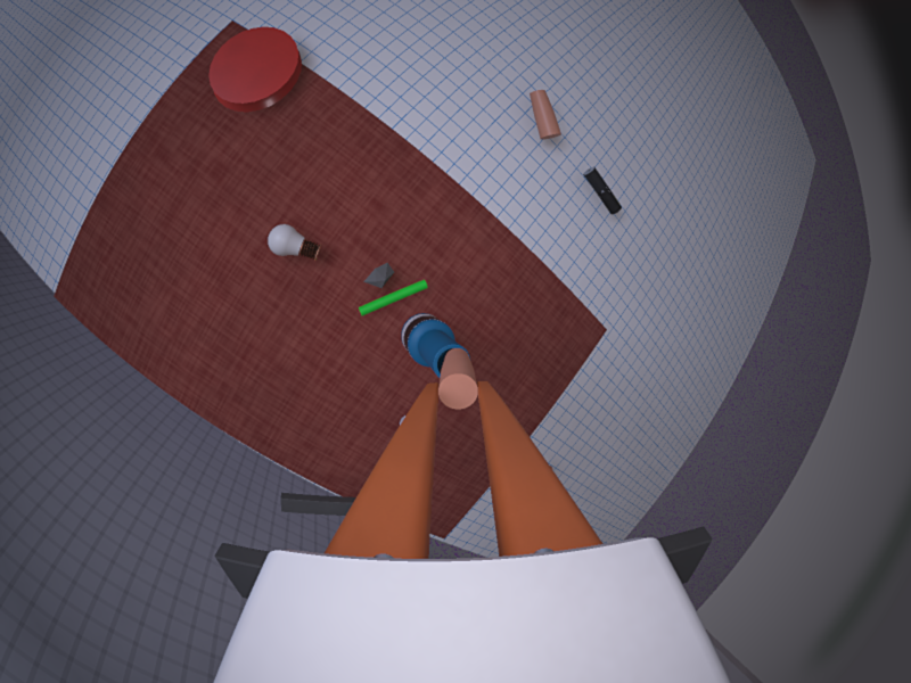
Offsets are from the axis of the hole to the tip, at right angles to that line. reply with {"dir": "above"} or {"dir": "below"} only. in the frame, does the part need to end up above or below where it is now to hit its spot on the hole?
{"dir": "below"}
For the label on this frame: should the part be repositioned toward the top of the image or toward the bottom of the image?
Bottom
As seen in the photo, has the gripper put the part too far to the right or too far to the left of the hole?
It has put it too far to the right.
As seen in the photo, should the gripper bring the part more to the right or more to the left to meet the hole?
It should bring it more to the left.
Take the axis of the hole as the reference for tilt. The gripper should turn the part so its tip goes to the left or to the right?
So the tip goes to the left.
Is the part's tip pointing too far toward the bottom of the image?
No
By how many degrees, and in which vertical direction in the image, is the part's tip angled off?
4.4° up
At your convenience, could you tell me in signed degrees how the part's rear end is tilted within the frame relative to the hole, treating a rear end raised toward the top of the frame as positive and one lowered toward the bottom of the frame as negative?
-4.4°
